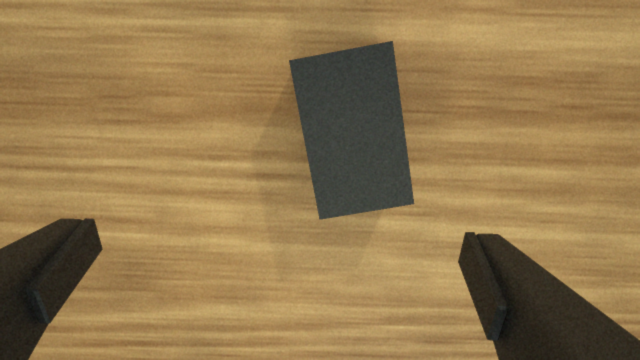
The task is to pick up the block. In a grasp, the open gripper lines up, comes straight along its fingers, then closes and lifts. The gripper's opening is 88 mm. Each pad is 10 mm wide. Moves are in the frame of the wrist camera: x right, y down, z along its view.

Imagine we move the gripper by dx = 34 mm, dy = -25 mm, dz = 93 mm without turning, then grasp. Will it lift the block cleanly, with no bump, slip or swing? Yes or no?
Yes
